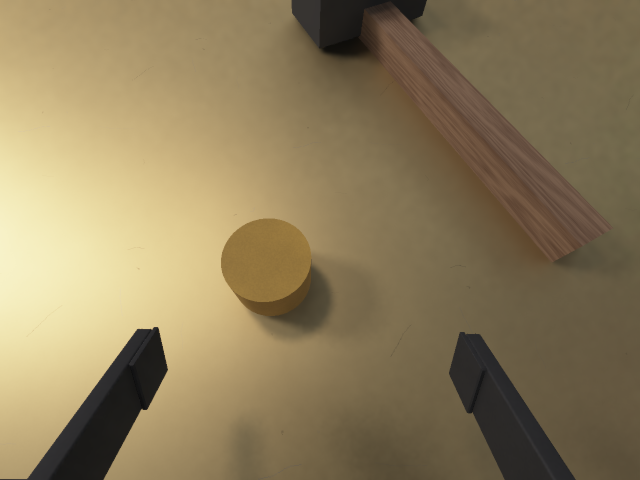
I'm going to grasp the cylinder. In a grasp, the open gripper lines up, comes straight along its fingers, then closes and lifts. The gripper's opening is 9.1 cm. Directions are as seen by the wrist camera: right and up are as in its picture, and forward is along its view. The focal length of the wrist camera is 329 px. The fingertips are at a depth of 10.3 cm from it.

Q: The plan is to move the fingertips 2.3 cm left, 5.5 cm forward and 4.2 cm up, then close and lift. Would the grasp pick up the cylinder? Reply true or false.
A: true
